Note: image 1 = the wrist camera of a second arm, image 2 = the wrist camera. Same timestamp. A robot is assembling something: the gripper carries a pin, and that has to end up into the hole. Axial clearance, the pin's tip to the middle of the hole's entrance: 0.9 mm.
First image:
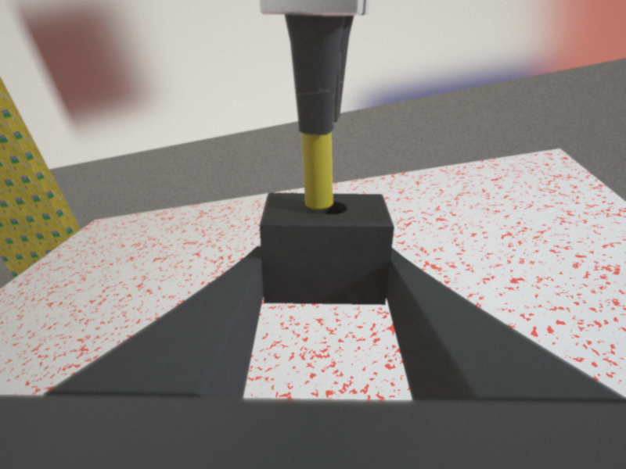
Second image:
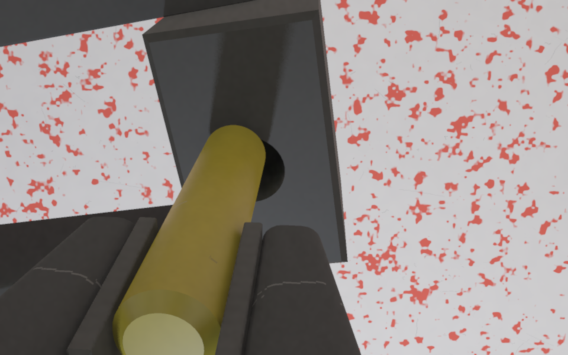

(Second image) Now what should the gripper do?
Tilt the pin's tail end 3° away from the camera, pivoting on its leading end. Shift the pin 3 mm right and 3 mm away from the camera. Then guide it straight in.
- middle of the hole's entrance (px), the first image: (330, 207)
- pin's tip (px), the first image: (319, 206)
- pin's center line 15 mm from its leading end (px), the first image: (317, 163)
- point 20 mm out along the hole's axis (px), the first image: (332, 150)
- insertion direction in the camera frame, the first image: [-0.01, 0.88, 0.47]
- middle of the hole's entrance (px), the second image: (248, 170)
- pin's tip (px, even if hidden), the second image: (235, 151)
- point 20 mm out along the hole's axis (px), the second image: (231, 240)
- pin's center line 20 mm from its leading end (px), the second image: (213, 210)
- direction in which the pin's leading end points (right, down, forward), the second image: [0.06, -0.40, 0.91]
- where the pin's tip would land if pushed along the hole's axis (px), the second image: (236, 148)
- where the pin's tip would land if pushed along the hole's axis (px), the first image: (319, 208)
